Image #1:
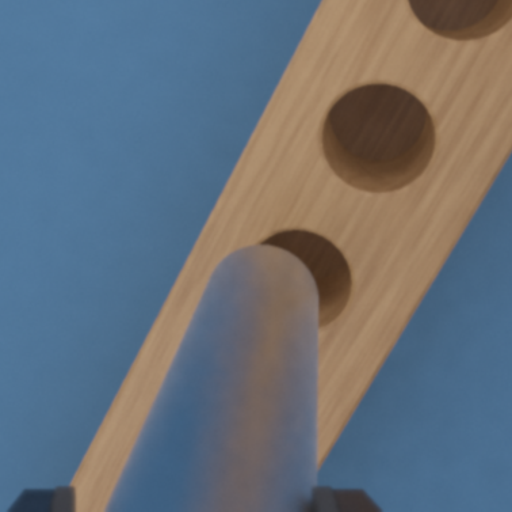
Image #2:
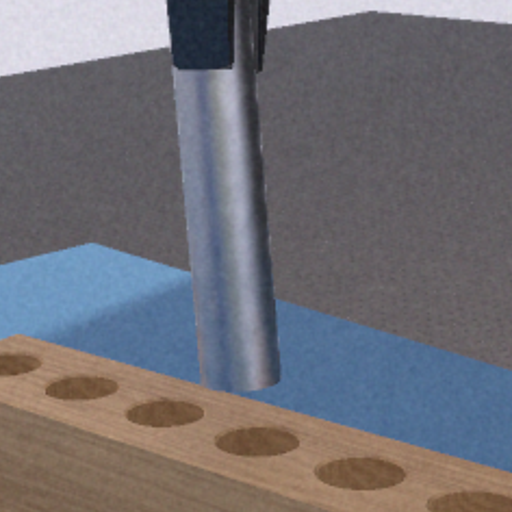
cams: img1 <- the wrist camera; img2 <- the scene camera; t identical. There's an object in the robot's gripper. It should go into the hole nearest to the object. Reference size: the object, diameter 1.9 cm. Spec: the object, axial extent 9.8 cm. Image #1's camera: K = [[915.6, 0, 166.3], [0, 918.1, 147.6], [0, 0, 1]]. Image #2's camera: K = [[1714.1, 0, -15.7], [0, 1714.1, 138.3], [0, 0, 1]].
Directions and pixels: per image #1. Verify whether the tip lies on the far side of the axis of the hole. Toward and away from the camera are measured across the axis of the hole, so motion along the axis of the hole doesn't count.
No
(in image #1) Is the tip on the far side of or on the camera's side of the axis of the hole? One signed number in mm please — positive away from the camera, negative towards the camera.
-0.8
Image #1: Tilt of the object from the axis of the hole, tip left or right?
Left
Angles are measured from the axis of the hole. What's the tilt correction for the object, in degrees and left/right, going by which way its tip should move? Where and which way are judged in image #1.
2° right
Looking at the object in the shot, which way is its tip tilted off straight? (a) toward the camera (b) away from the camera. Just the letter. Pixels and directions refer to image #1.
b
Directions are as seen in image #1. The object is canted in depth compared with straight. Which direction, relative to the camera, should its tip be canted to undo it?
Toward the camera
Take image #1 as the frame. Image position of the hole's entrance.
(297, 282)
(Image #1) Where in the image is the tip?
(261, 299)
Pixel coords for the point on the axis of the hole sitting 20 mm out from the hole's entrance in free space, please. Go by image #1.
(287, 320)
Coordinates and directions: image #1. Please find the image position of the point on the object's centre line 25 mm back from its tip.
(250, 349)
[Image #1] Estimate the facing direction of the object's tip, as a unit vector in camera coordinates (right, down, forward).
[0.16, -0.12, 0.98]
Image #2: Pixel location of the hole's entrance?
(257, 440)
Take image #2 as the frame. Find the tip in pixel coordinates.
(241, 380)
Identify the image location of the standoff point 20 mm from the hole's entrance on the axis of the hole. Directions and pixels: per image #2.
(254, 361)
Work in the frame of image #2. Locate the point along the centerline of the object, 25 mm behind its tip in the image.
(232, 277)
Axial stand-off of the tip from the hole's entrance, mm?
16.7 mm
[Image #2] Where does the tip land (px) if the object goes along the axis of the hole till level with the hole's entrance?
(244, 446)
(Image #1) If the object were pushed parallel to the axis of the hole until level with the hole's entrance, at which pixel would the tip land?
(272, 269)
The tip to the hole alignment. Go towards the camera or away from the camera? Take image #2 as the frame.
Away
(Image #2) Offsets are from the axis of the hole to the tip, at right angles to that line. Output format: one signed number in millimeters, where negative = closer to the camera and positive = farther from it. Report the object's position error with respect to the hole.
-4.1
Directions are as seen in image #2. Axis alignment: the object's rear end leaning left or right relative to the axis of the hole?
Left
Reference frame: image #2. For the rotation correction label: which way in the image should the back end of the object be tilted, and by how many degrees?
Right, 2°
